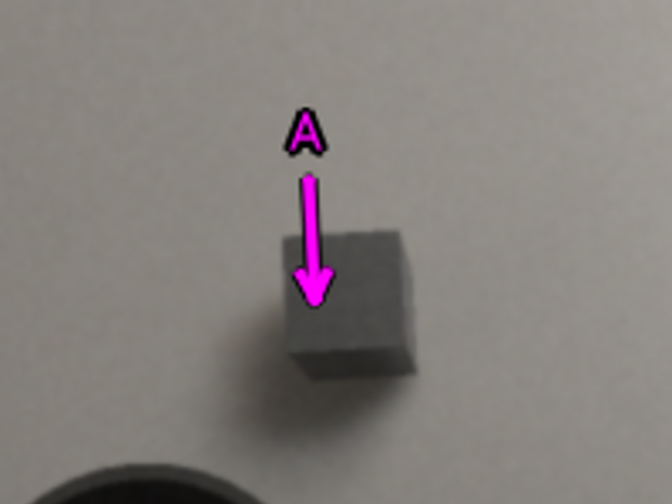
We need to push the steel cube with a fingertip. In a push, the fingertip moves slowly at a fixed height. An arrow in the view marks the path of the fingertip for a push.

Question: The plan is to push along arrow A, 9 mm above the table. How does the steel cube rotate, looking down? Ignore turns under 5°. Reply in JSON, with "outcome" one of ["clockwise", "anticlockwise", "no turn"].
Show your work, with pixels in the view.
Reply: The push goes from (308, 180) to (314, 299).
In the view, it goes mostly down.
The center of mass is at (353, 309). Projected to the push's height, it's at (357, 317).
The push's line passes left of the center of mass.
Pushing down, left of the center of mass, turns it counterclockwise.
Answer: {"outcome": "anticlockwise"}
